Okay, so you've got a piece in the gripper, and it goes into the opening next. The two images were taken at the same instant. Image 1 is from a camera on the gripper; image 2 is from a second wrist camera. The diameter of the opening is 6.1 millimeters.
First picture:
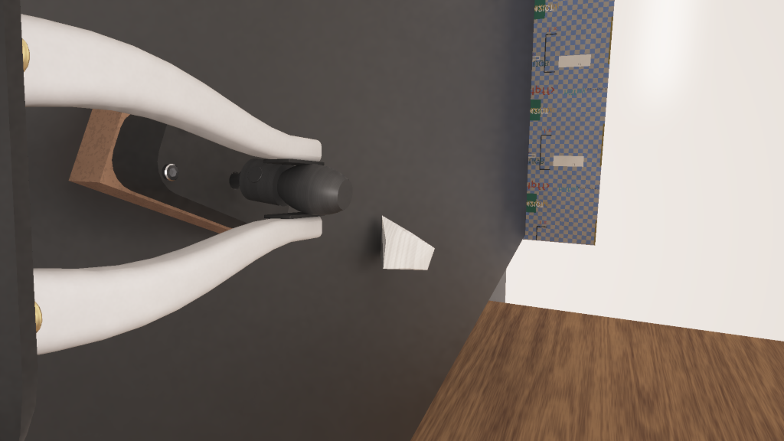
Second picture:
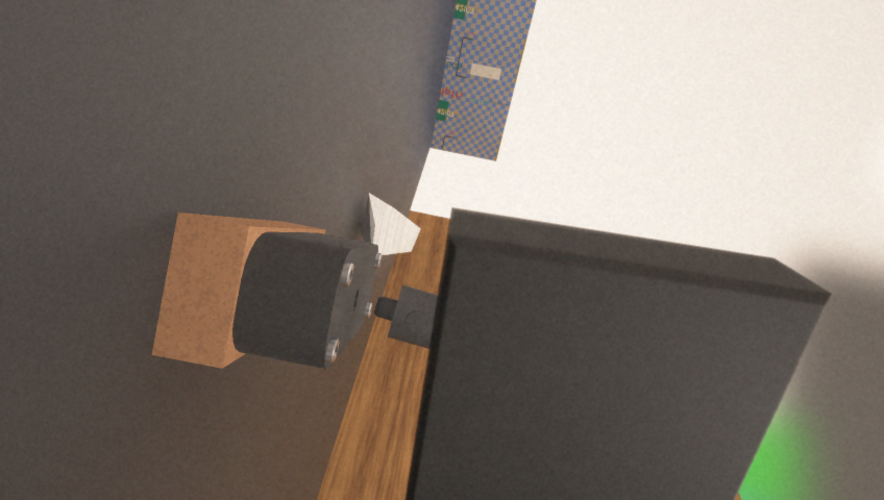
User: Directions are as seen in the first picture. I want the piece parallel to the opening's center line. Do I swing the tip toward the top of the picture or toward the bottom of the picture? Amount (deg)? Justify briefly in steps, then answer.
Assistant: Tip at (242, 177)
30 mm back along its center line: (313, 189)
If it were straight, that would be at (314, 180)
The difference has a component of 8.7 px toward the bottom of the picture
At about 3.03 px/mm, that's 8.7 / 3.03 = 2.9 mm
Its back end leans asin(2.9 / 30) = 6° that way, so its tip points toward the top of the picture
=> Down, 6°
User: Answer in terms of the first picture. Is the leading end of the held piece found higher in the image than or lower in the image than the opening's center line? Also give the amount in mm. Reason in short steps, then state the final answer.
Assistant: Tip at (242, 177), opening at (235, 180)
Gap along the axis ≈ 6.2 mm
Pushed straight in, it lands at (228, 176)
Its miss has a component of 3.6 px toward the top of the picture
Scale that way ≈ 2.76 px/mm
Offset = 3.6 / 2.76 = 1.3 mm
=> Higher, 1.3 mm
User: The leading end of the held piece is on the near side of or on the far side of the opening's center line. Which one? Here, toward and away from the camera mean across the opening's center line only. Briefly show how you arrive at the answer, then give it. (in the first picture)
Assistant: The first picture: tip at (242, 177), opening at (235, 180)
The second picture: tip at (376, 305), opening at (356, 299)
Let g be the gap along the axis, d the offset away from the first picture's camera, and s the offset downward in the first picture
s ≈ -1.3 mm
In the first picture it looks 2.1 mm out along the axis: 0.75 g + 0.66 d = 2.1
In the second picture it looks 5.6 mm out along the axis: 0.99 g + 0.12 d + 0.06 s = 5.6
Solving: g = 6.2 mm, d = -3.9 mm
=> Near side
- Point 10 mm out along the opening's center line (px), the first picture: (257, 181)
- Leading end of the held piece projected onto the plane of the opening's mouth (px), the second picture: (354, 301)
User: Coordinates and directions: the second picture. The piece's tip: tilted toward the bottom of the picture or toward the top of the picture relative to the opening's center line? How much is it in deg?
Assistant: Up, 5°
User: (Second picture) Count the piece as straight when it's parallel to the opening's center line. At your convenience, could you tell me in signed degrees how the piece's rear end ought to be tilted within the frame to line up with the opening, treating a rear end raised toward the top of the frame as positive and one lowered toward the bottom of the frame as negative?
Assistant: +5°
